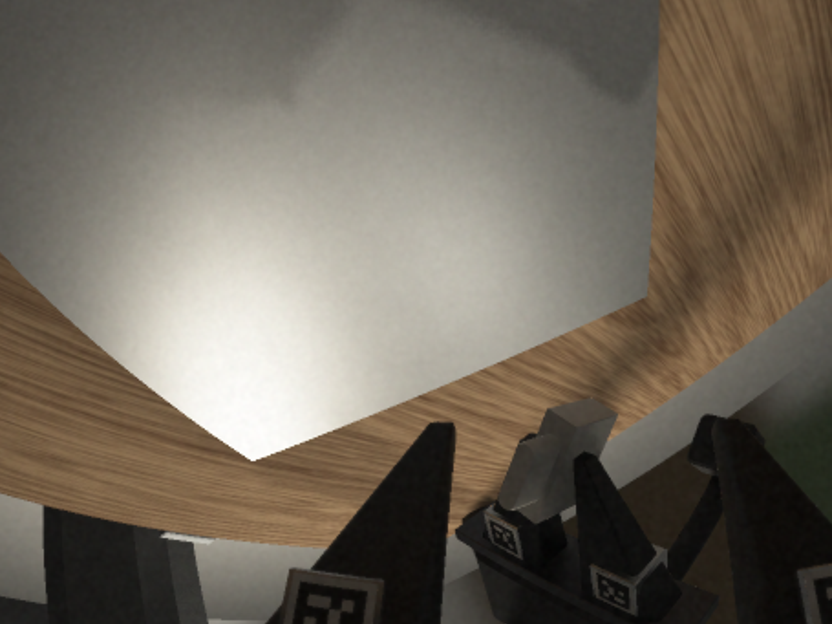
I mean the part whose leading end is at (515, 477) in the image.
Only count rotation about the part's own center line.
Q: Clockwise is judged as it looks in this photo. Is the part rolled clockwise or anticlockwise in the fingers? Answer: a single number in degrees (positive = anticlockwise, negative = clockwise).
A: -16
